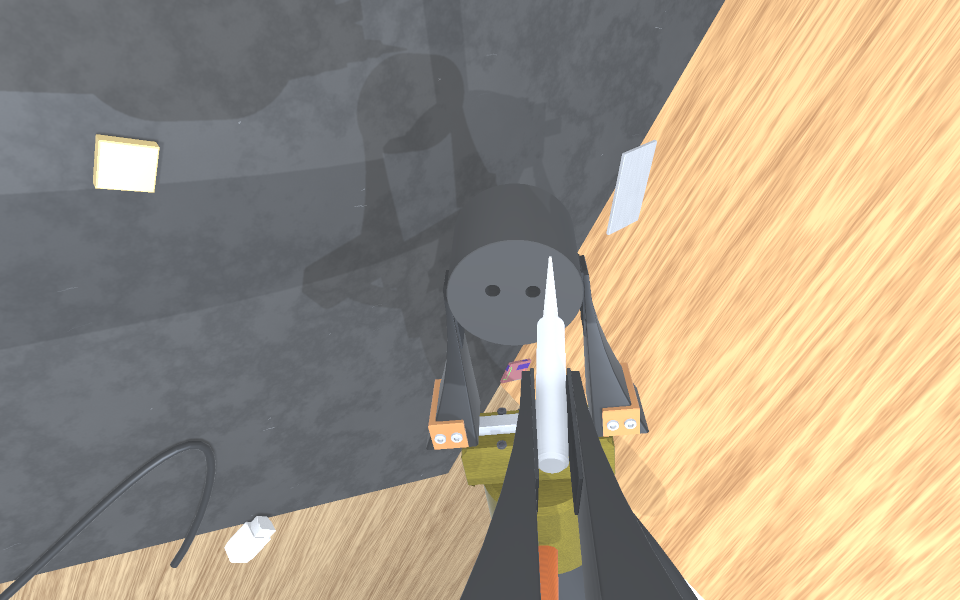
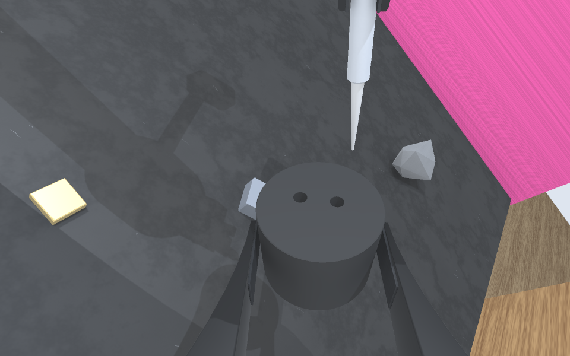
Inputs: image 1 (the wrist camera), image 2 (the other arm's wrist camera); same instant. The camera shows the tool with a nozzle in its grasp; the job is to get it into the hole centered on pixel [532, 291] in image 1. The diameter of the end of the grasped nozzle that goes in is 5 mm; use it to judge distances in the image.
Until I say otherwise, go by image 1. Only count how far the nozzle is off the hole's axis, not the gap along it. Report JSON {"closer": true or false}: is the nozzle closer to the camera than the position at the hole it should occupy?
{"closer": true}
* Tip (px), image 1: [550, 257]
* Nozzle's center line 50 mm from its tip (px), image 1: [550, 360]
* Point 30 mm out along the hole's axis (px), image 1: [535, 345]
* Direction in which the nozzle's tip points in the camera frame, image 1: [0.08, -0.66, 0.75]
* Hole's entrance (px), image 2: [337, 201]
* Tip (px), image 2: [352, 149]
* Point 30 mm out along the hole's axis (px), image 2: [343, 147]
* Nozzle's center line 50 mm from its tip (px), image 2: [361, 37]
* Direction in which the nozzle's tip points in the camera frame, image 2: [0.08, 0.69, 0.72]
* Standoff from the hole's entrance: 9.5 mm
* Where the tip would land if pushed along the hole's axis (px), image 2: [350, 165]
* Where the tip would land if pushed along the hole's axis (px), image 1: [548, 242]
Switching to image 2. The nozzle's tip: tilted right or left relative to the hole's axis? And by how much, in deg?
Right, 3°
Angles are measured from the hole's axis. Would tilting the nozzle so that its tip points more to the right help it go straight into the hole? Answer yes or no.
no
